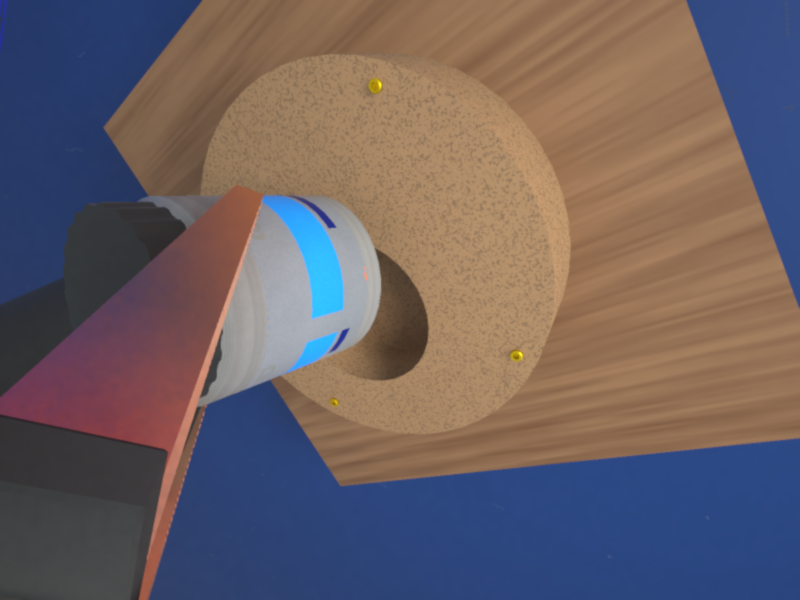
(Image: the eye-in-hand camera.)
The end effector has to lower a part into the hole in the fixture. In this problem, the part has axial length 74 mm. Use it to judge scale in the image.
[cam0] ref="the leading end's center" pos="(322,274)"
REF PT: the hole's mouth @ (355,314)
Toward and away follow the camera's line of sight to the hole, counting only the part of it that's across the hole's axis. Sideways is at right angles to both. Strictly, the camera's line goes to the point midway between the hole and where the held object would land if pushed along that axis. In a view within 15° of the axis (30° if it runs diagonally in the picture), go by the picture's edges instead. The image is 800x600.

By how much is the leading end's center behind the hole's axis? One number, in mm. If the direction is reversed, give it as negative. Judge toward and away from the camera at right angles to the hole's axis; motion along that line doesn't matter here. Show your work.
Leading end at (322,274), hole at (355,314)
Gap along the axis ≈ 17.1 mm
Pushed straight in, it lands at (346,258)
Its miss has a component of 27.6 px toward the viewer
Scale that way ≈ 1.83 px/mm
Offset = 27.6 / 1.83 = 15.1 mm
Final answer: -15.1
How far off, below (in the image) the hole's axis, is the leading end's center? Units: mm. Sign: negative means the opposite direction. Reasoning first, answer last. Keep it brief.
Leading end at (322,274), hole at (355,314)
Gap along the axis ≈ 17.1 mm
Pushed straight in, it lands at (346,258)
Its miss has a component of 49.2 px toward the top of the picture
Scale that way ≈ 2.43 px/mm
Offset = 49.2 / 2.43 = 20.2 mm
Final answer: -20.2
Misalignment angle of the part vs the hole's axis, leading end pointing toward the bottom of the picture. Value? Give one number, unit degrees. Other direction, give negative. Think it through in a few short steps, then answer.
Leading end at (322,274)
30 mm back along its center line: (256,287)
If it were straight, that would be at (270,310)
The difference has a component of 26.7 px toward the top of the picture
At about 3.14 px/mm, that's 26.7 / 3.14 = 8.5 mm
Its rear end leans asin(8.5 / 30) = 16° that way, so its leading end points toward the bottom of the picture
Final answer: 16
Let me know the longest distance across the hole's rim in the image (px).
159 px
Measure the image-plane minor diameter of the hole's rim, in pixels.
117 px
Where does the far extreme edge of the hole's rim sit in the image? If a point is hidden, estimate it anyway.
(312,345)
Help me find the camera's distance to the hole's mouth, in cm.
20.1 cm
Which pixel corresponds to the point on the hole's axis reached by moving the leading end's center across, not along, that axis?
(333,333)
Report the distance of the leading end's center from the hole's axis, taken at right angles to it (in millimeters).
25.2 mm
